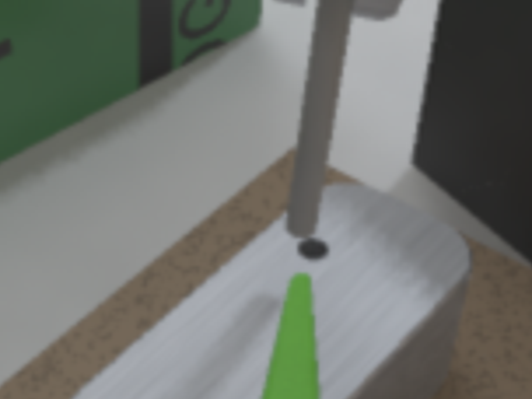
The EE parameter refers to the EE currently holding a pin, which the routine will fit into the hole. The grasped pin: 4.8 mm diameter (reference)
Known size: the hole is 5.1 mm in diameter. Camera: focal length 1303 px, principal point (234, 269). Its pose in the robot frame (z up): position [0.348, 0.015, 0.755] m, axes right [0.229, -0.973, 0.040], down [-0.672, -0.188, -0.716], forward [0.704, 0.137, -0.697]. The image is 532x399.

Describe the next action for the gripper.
Swing the pin's tail end 2° left and 2° farther from the camera, pivoting on its tip. Shift the pin 2.2 mm right and 4.4 mm farther from the camera. Then guide it straight in.
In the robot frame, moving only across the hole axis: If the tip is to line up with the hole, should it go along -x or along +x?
+x
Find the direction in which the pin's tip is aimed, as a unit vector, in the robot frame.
[0.03, 0.04, -1.00]
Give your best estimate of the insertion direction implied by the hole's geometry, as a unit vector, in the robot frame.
[0.00, 0.00, -1.00]
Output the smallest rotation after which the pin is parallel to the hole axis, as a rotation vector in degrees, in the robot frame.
[-2, 2, 0]
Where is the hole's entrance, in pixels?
(313, 249)
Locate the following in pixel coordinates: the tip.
(300, 227)
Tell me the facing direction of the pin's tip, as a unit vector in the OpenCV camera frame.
[-0.07, 0.69, 0.72]
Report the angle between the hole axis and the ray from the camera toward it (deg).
47
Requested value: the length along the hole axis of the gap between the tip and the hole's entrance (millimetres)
8.3
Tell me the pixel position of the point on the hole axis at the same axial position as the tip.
(317, 209)
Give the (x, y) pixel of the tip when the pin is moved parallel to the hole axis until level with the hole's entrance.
(296, 267)
